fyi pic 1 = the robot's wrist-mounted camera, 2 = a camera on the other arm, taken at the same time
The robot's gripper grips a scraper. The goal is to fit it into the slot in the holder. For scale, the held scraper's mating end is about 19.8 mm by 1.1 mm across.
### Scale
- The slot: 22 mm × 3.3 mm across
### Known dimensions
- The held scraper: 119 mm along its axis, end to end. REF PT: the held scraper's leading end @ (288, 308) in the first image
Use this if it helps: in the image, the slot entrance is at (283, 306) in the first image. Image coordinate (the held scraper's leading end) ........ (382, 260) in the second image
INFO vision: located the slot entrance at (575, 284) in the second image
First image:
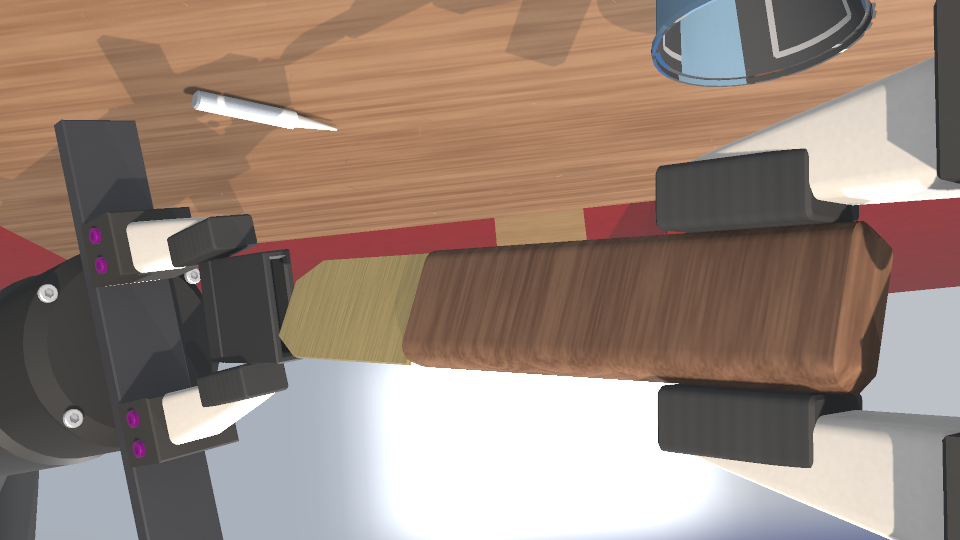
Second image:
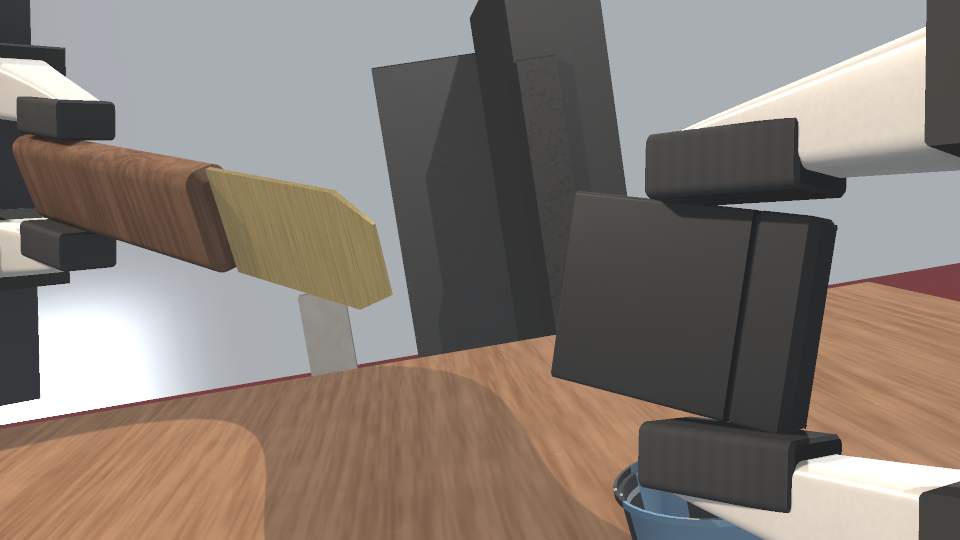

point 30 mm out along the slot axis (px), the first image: (358, 301)
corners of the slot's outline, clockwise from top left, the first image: (271, 259), (283, 257), (296, 352), (284, 354)
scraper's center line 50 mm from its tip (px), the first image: (456, 308)
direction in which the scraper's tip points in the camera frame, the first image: [-0.69, 0.03, 0.72]
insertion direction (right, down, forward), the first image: [-0.66, 0.06, 0.75]
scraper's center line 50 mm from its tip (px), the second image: (199, 214)
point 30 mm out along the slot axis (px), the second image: (422, 256)
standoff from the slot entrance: 25 mm
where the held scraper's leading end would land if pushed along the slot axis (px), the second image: (515, 286)
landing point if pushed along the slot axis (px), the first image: (229, 312)

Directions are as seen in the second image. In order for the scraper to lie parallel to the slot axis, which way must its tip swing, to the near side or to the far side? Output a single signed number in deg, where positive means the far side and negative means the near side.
1

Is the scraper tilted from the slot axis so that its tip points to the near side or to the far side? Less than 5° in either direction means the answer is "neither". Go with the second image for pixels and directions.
neither

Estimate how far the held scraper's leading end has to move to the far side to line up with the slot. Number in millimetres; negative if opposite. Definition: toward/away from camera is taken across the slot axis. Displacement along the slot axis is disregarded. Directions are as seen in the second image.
13

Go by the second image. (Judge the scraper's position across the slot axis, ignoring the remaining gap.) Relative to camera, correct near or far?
Far

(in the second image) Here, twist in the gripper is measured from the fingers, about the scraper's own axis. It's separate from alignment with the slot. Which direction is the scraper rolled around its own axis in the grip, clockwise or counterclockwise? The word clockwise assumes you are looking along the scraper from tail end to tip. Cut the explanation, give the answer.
clockwise

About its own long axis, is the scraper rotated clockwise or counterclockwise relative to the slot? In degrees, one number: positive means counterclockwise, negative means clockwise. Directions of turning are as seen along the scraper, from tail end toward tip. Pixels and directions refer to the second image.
-28

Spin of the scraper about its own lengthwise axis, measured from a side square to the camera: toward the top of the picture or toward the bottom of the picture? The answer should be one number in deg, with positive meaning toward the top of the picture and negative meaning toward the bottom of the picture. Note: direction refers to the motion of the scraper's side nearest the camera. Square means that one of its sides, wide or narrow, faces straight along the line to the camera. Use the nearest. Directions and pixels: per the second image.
-36

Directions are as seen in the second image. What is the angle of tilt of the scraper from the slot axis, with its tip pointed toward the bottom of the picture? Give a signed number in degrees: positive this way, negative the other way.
2

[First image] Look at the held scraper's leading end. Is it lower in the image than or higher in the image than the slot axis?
lower

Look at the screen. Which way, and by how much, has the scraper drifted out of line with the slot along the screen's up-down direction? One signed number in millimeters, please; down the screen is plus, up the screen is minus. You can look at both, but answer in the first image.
+1 mm
